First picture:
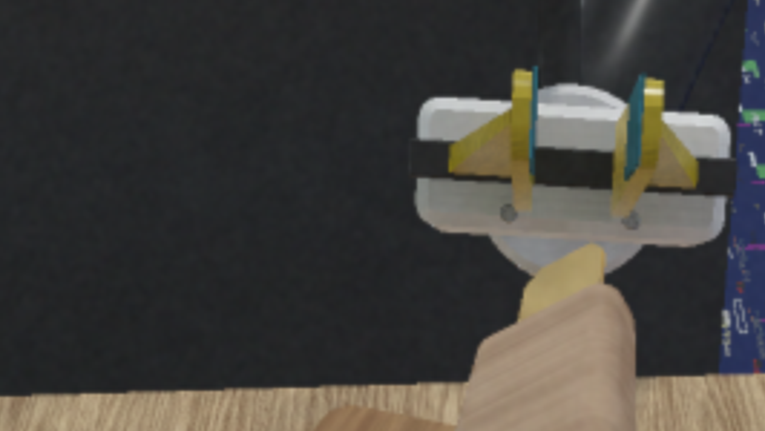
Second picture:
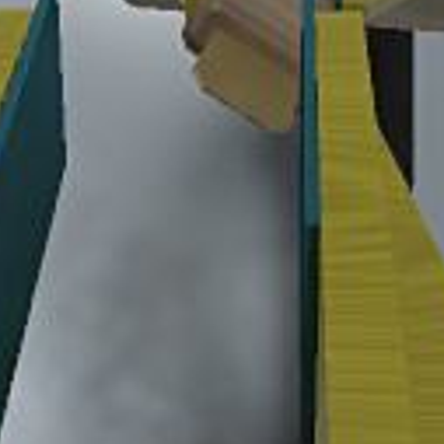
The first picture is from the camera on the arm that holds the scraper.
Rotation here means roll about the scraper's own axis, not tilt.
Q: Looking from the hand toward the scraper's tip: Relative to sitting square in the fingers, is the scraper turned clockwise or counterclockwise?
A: Counterclockwise

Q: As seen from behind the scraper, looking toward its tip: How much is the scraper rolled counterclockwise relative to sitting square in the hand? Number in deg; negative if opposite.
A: 28.2

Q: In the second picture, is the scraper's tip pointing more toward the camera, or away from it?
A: Toward

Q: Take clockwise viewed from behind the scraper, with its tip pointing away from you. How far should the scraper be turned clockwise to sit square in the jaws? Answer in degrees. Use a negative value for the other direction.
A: 28.2
